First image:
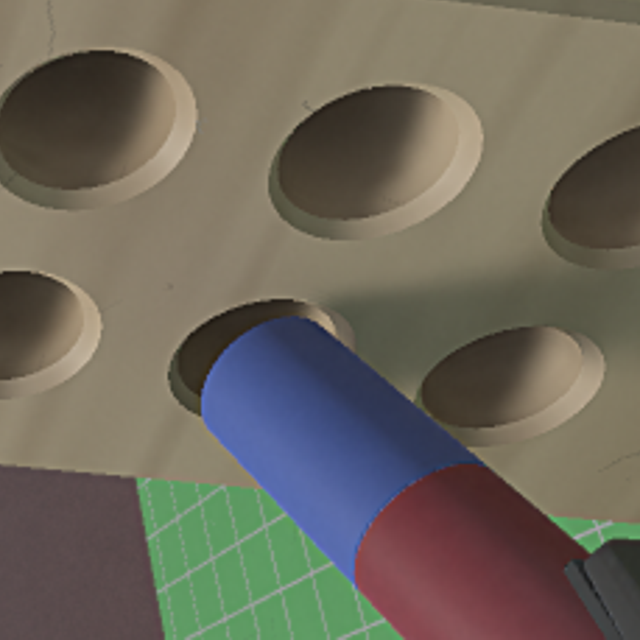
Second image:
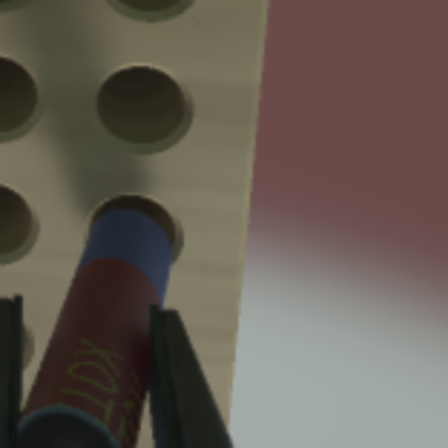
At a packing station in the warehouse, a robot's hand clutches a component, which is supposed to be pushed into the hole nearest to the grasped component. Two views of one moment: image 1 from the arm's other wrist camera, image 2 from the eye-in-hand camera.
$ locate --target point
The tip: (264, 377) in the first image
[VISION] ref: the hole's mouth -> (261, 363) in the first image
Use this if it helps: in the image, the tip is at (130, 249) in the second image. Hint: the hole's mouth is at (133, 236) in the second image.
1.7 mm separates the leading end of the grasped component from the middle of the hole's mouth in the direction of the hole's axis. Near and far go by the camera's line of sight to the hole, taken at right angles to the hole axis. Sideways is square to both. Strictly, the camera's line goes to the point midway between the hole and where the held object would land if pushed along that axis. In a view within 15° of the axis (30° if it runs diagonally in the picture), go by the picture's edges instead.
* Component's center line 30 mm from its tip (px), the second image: (92, 380)
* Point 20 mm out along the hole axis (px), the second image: (148, 360)
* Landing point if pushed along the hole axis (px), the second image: (128, 240)
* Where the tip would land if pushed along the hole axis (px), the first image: (254, 358)
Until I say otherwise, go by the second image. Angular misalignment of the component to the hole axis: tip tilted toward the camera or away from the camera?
Away
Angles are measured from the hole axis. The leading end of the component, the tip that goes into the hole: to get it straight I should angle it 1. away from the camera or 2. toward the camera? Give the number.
2
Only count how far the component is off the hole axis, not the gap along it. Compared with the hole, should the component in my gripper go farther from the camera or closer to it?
It should go closer to the camera.
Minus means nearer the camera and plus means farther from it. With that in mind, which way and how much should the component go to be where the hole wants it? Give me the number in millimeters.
-1 mm
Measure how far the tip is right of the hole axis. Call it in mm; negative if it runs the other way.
-1
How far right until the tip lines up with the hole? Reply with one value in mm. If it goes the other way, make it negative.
1
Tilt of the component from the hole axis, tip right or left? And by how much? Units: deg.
Right, 10 degrees
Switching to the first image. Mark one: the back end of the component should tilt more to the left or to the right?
left
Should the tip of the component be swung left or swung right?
It should be swung right.
